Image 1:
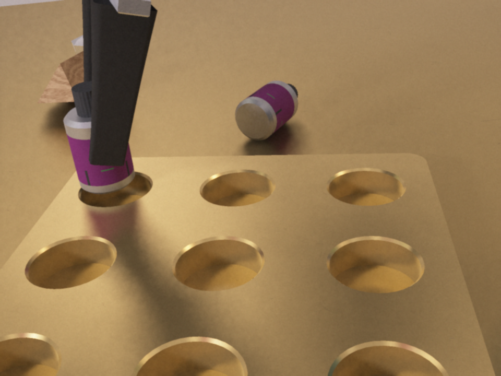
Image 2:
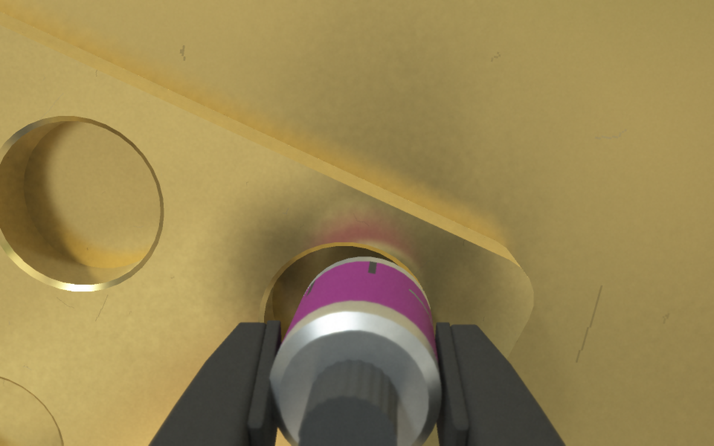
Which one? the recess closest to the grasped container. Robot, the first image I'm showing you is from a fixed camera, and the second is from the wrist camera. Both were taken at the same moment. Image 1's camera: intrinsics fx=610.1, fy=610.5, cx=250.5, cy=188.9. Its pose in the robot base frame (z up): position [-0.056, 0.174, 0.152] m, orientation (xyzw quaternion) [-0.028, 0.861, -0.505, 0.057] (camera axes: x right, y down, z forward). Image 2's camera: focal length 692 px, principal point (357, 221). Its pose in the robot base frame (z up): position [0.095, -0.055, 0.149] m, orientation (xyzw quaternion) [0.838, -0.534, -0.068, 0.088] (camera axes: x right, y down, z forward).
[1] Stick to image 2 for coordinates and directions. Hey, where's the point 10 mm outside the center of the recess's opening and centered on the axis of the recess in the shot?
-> (342, 345)
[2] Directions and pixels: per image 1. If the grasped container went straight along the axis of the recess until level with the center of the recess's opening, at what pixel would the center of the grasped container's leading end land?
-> (109, 185)
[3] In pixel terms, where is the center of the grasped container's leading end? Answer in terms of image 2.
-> (365, 317)
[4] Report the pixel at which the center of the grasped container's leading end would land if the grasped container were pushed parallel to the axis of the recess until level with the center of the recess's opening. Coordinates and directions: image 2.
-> (365, 314)
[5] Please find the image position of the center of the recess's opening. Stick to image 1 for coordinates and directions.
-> (115, 188)
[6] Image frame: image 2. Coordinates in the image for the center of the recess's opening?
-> (344, 326)
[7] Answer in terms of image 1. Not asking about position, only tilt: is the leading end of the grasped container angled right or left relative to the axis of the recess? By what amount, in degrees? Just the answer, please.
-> right, 1°
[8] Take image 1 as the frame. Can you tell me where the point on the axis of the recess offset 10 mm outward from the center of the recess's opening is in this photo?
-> (112, 169)
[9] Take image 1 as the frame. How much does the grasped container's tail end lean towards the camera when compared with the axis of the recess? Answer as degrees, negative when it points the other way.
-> 2
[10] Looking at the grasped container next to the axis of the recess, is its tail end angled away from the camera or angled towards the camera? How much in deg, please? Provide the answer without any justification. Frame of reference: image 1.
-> towards, 2°
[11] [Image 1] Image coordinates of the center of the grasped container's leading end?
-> (108, 181)
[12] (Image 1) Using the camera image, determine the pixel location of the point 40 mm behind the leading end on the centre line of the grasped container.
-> (90, 105)
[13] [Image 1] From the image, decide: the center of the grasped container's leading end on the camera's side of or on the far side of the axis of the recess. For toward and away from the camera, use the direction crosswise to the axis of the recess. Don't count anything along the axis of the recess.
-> far side
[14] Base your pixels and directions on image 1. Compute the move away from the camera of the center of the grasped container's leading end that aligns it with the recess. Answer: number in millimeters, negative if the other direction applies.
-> -4.2
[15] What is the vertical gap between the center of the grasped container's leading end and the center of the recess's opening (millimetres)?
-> 2.0 mm
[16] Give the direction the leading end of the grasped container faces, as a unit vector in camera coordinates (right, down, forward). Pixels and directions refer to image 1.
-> [0.08, 0.85, 0.52]
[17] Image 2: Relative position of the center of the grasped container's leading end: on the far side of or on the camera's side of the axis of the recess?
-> camera's side
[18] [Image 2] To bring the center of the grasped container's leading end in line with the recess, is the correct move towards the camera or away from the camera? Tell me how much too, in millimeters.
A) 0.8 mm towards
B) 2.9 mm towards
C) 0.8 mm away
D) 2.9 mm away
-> D
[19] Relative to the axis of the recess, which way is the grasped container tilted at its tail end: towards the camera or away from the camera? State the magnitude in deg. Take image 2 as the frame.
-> towards, 1°
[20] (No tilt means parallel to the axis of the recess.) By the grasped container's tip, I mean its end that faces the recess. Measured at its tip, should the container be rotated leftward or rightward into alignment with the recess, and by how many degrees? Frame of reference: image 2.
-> Leftward, 2°
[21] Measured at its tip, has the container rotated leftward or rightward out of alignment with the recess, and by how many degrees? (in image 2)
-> Rightward, 2°
